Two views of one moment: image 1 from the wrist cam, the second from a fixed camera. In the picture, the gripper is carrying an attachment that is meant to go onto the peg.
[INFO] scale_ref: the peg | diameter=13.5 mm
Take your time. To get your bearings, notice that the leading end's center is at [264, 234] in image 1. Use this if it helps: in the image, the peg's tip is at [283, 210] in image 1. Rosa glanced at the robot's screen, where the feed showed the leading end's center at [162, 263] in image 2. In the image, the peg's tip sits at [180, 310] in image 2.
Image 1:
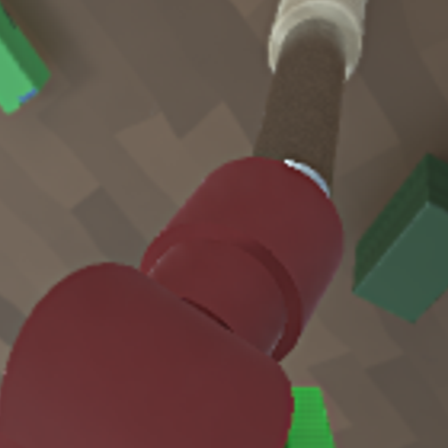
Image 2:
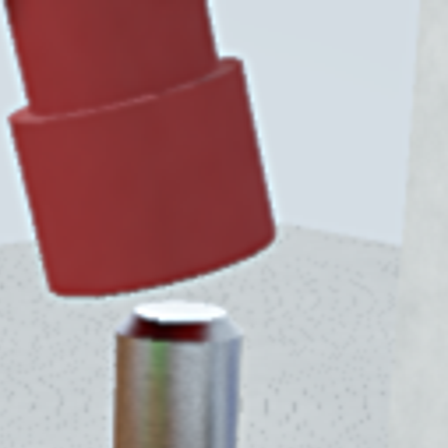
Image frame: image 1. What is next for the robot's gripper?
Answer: Tilt the attachment's tail end 14 degrees to the right, pivoting on its leading end. Move the attachment 2 mm to the right and 1 mm toward the viewer. Then push it straight on.
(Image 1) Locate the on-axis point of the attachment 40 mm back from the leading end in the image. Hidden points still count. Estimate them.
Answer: [144, 408]
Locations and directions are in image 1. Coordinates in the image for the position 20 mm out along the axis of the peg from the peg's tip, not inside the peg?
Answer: [268, 290]
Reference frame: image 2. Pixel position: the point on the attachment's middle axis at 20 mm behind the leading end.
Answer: [119, 66]
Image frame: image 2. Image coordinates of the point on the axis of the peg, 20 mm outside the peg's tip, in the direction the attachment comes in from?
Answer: [187, 112]
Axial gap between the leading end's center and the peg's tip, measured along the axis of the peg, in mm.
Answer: 5 mm
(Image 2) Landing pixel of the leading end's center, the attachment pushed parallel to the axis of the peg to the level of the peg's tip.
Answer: [160, 312]
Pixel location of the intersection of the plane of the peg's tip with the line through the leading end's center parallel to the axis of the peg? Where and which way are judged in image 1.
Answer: [268, 216]
